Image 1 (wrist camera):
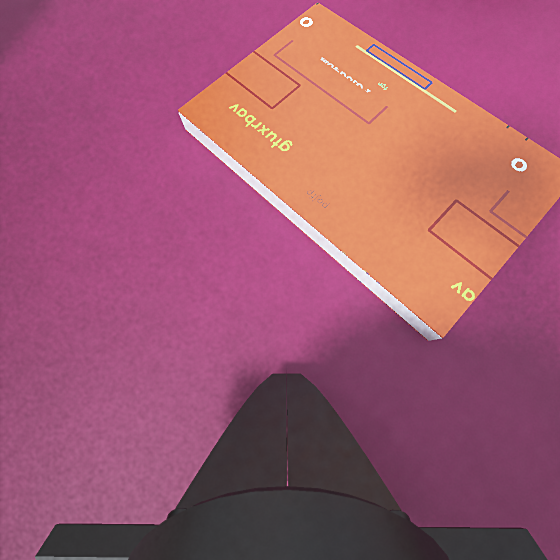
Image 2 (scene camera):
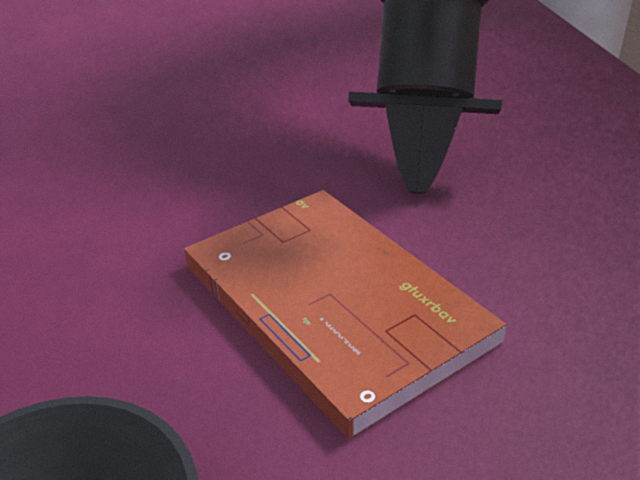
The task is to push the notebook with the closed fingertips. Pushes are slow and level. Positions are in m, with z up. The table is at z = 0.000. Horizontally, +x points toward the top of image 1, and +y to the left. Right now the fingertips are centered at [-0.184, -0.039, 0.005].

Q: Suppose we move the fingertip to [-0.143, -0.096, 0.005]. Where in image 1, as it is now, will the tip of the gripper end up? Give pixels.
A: [437, 267]

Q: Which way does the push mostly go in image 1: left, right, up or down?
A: right

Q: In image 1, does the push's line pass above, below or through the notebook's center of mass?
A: Below it

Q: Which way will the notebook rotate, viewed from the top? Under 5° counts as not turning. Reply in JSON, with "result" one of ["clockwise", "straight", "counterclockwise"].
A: {"result": "counterclockwise"}

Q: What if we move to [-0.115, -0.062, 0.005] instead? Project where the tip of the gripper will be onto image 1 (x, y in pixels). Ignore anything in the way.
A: [343, 204]
